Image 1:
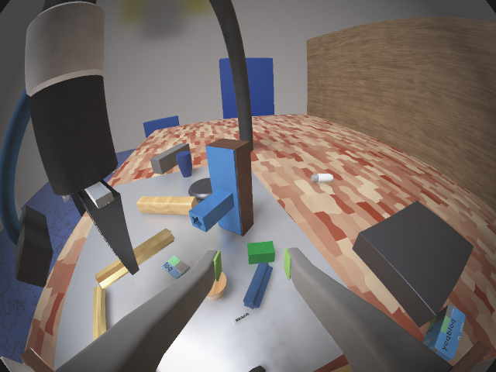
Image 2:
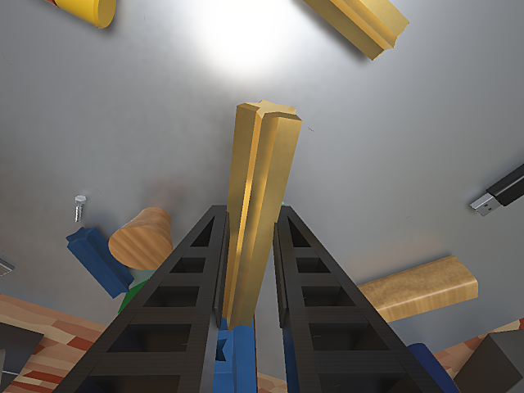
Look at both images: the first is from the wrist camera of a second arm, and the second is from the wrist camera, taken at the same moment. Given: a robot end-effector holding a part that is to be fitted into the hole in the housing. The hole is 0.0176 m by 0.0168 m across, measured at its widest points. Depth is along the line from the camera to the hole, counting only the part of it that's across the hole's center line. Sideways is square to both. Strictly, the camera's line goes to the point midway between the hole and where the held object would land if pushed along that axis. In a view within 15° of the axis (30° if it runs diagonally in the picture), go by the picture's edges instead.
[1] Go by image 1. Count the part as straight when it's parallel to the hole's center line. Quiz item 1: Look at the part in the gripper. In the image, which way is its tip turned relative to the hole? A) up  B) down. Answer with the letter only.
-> B

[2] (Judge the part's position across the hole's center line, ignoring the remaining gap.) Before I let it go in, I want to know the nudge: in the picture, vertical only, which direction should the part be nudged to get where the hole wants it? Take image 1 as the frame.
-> Down

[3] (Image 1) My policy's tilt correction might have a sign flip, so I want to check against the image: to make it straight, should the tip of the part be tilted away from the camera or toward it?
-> The tip should be tilted away from the camera.

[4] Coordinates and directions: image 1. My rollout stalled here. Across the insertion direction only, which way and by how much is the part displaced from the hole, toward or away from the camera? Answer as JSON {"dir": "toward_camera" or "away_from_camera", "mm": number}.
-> {"dir": "away_from_camera", "mm": 11}

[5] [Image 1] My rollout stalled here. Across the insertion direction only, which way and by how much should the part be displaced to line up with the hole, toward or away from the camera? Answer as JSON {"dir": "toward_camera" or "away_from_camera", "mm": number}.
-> {"dir": "toward_camera", "mm": 11}

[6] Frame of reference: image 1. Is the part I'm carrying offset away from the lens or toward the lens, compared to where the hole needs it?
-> It's offset away from the lens.
